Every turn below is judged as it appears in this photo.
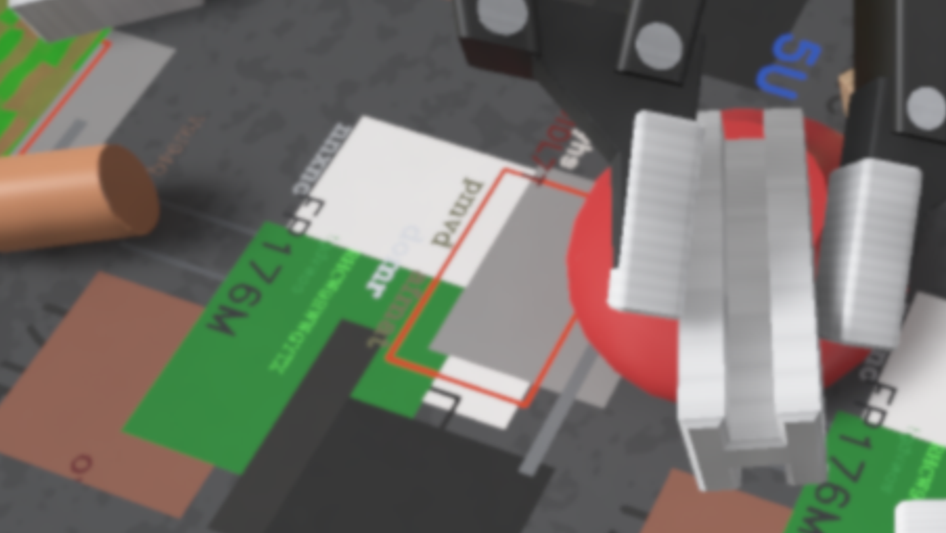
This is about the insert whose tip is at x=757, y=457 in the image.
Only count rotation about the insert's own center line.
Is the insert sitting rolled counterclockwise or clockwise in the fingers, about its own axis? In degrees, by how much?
18 degrees counterclockwise

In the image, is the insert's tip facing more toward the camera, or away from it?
Toward

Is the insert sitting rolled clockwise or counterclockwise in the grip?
Counterclockwise
